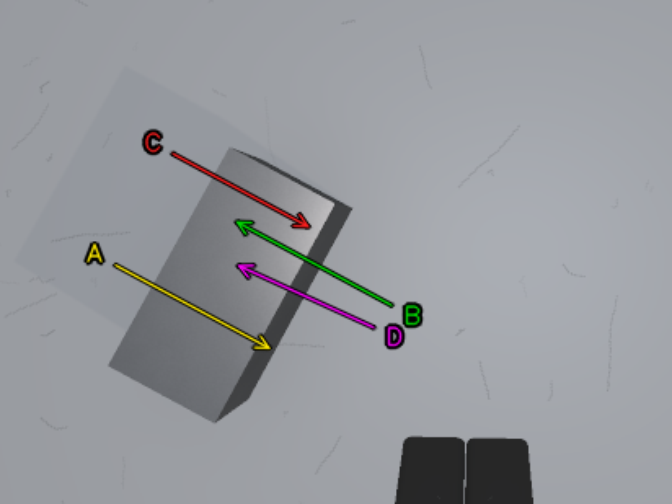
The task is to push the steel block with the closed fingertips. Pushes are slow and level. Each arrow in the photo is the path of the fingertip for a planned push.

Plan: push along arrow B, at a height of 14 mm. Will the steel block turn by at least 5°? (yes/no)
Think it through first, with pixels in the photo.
The push goes from (391, 305) to (237, 222).
In the photo, it goes mostly left.
The center of mass is at (239, 281). Projected to the push's height, it's at (243, 280).
The push's line passes above the center of mass.
Pushing left, above the center of mass, turns it counterclockwise.
Answer: yes
